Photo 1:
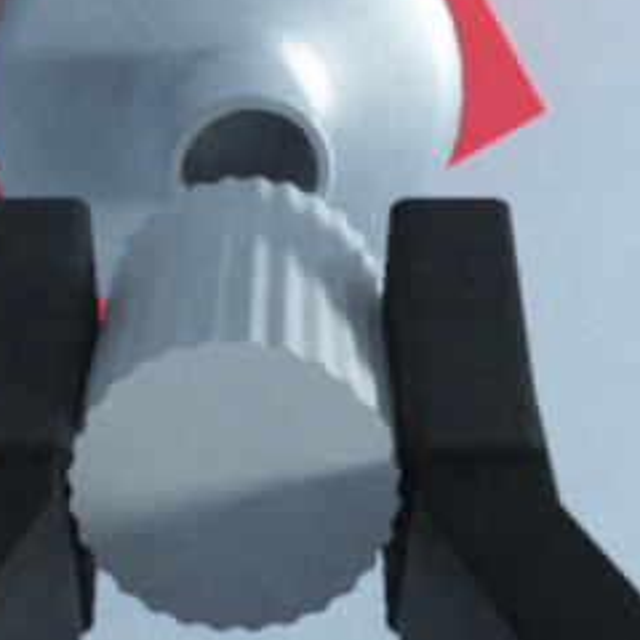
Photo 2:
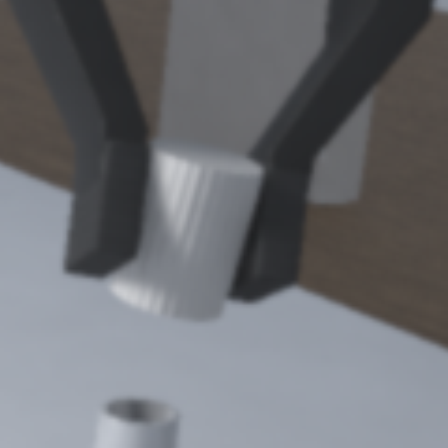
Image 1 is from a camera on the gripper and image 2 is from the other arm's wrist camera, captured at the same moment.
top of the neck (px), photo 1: (250, 174)
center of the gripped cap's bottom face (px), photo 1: (246, 303)
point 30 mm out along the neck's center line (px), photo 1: (302, 321)
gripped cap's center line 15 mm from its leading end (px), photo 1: (240, 392)
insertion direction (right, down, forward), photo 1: [-0.13, -0.33, 0.93]
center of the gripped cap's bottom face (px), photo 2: (166, 300)
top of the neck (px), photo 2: (140, 410)
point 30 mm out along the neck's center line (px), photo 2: (156, 261)
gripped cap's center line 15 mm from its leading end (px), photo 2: (187, 225)
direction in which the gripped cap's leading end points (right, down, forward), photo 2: [-0.23, 0.91, 0.34]
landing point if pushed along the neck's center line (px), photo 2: (154, 407)
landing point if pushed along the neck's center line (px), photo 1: (215, 199)
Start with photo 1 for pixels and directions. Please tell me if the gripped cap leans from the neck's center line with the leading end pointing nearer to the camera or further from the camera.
further
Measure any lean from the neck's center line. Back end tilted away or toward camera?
toward
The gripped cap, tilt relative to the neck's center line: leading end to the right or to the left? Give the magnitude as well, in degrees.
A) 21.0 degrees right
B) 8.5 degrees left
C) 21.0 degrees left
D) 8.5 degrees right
D
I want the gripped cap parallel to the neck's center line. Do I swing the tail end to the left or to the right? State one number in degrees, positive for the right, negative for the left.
8.5
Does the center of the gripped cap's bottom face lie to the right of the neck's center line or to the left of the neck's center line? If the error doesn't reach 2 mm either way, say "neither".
left
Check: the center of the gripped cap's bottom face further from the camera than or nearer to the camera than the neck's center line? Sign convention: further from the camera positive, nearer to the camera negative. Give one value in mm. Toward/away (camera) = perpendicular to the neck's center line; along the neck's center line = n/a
1.3
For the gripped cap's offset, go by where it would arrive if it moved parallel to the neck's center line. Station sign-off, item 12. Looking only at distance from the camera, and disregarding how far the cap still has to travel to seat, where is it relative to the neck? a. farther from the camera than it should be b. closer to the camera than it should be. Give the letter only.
a
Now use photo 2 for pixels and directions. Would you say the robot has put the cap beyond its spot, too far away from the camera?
Yes
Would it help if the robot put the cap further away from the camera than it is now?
No
